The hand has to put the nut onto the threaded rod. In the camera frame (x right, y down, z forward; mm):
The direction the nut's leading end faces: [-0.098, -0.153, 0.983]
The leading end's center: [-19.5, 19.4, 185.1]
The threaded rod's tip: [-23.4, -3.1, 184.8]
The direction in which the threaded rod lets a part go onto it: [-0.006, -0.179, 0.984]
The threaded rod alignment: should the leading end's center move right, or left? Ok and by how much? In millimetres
Left, 3.9 mm

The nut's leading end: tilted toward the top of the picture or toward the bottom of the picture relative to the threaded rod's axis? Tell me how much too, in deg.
Down, 1 deg

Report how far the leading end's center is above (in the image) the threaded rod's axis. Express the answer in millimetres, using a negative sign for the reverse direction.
-22.1

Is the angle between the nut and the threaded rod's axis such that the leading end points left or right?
Left
